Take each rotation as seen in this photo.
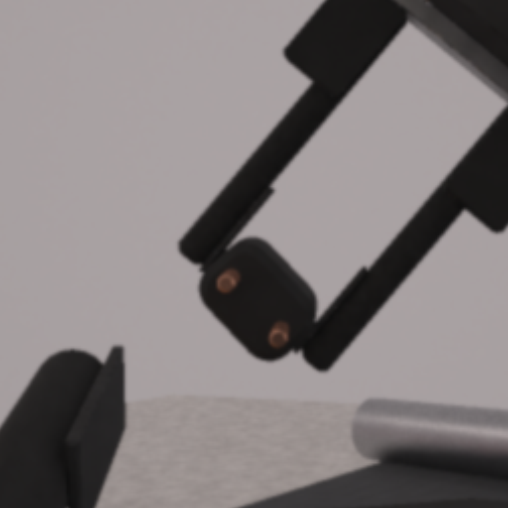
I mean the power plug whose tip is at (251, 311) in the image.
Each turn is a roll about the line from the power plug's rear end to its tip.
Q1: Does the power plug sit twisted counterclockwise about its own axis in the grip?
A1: no

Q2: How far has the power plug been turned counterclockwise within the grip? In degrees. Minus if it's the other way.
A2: -6
